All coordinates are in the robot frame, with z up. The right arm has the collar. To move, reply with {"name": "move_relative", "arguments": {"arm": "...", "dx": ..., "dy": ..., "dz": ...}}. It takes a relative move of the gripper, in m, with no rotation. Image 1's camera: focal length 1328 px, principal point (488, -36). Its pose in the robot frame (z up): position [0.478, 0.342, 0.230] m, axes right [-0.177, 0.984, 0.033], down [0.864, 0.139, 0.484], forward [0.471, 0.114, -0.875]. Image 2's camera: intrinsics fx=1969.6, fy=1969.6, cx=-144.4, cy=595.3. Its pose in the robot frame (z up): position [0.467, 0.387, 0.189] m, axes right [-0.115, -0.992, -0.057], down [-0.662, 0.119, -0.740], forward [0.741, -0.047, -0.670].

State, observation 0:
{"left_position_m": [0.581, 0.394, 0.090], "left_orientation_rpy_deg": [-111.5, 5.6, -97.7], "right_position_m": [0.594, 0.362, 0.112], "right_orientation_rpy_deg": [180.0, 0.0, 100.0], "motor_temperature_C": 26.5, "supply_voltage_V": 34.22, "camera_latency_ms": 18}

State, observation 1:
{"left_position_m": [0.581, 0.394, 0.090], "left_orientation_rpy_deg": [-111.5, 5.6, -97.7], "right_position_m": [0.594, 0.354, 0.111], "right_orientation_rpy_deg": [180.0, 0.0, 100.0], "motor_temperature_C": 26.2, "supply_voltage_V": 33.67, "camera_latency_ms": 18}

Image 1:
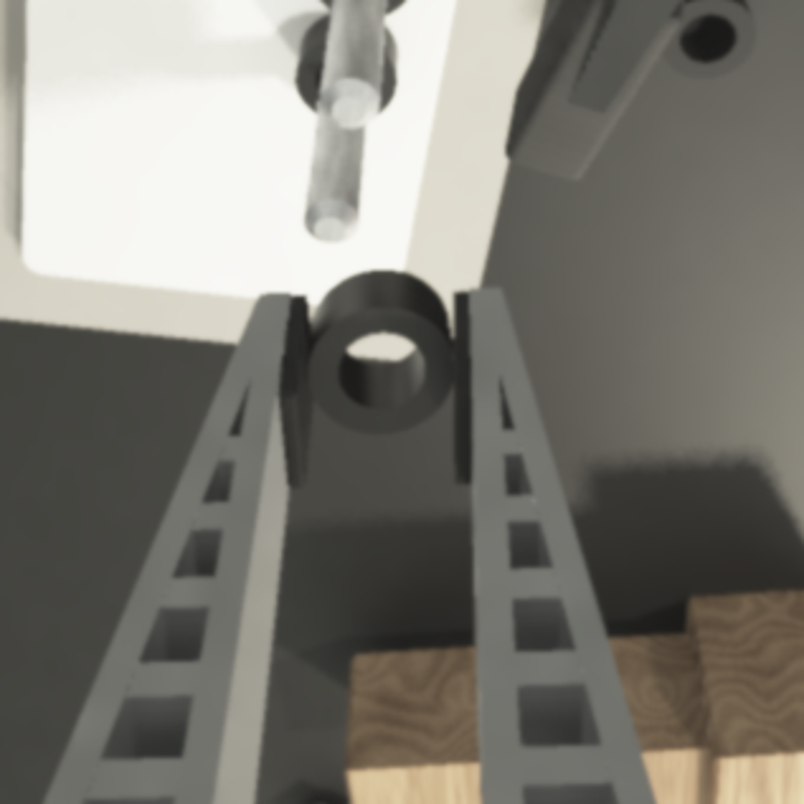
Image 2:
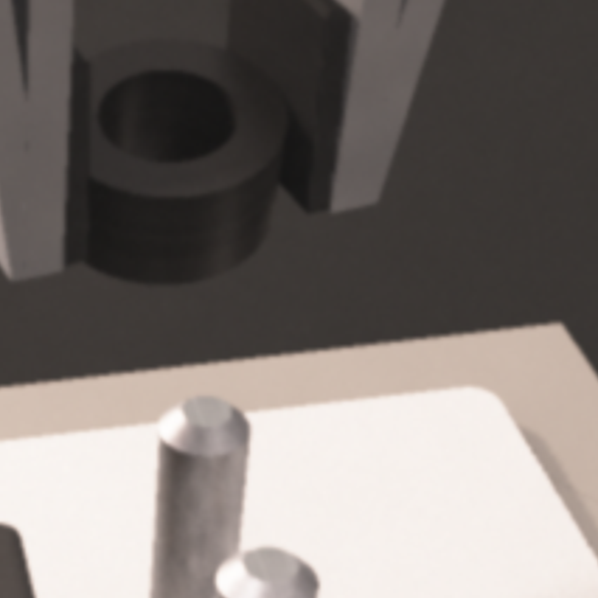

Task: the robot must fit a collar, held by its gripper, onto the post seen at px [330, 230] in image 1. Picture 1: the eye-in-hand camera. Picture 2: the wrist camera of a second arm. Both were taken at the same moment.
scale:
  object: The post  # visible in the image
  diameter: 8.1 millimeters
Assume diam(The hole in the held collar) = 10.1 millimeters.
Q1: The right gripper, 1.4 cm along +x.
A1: {"name": "move_relative", "arguments": {"arm": "right", "dx": 0.014, "dy": 0.000, "dz": 0.000}}
